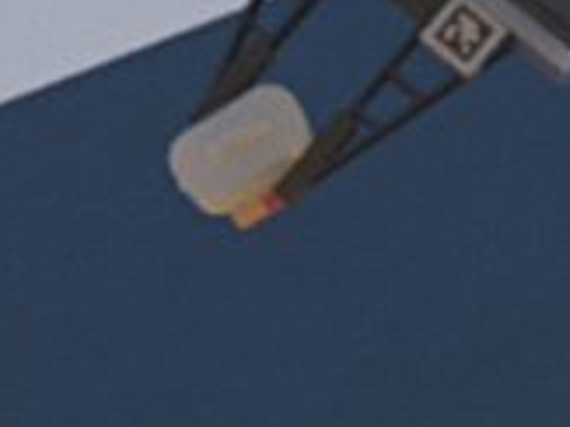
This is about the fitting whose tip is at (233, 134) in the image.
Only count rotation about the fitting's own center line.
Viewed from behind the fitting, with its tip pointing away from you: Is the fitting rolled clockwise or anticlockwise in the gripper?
anticlockwise

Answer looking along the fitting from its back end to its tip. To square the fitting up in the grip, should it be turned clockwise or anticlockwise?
clockwise

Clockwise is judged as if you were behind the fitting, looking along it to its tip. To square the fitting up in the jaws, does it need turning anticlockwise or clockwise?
clockwise

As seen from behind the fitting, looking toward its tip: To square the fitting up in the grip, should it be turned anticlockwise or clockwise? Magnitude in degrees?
clockwise, 17.8°
